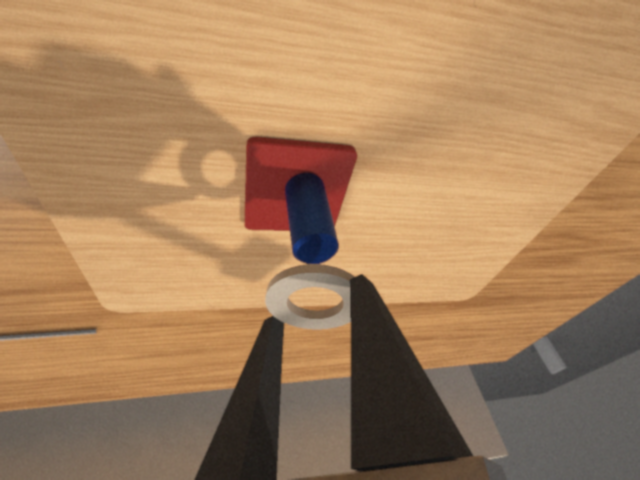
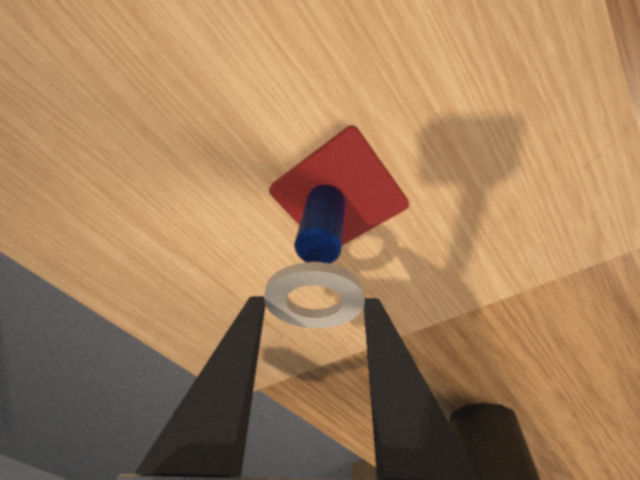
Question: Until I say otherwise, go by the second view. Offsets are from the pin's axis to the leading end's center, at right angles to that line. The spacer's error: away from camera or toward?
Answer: Away from the camera.

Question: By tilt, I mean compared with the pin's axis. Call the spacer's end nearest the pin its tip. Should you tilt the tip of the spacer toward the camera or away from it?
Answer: away

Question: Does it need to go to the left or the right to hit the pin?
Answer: left

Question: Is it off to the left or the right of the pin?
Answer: right

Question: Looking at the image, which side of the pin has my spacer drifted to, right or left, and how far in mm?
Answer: Right, 2.3 mm

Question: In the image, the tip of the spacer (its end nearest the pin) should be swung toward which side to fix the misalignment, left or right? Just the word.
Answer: right

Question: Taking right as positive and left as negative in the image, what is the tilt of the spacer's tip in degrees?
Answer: -6°

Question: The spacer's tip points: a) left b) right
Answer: a
